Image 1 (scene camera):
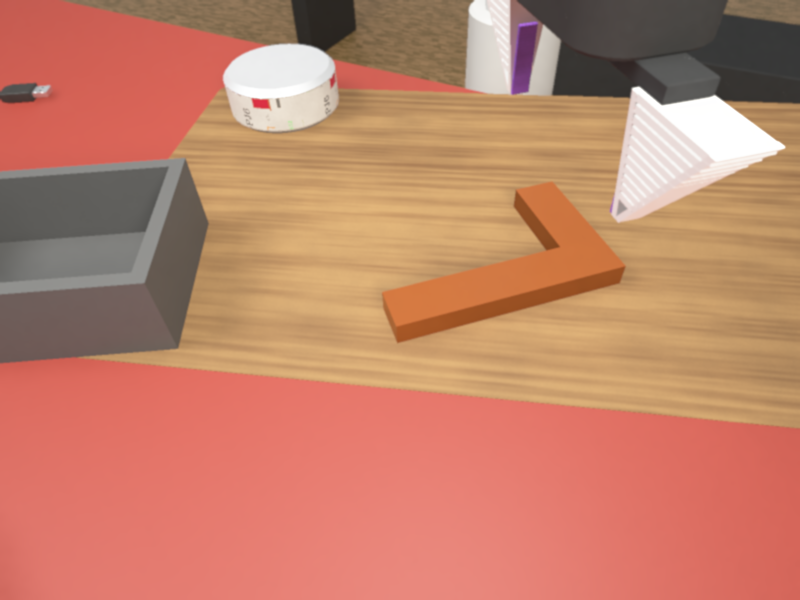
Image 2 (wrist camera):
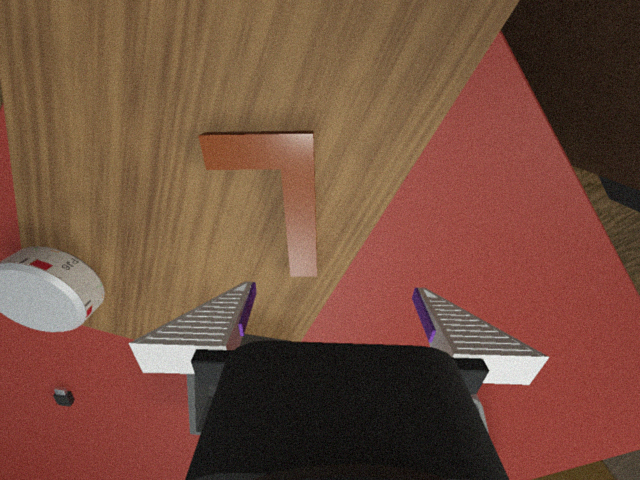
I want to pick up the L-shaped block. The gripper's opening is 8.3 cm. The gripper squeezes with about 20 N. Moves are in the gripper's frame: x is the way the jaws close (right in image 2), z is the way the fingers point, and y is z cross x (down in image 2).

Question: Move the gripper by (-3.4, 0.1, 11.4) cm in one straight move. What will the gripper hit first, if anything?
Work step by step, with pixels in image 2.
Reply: Path of the gripper's tip: (334, 290) to (291, 202)
Height above the table: 10.7 cm to -0.7 cm
After 11.3 cm, a finger hits the table at (244, 207).
Answer: The table
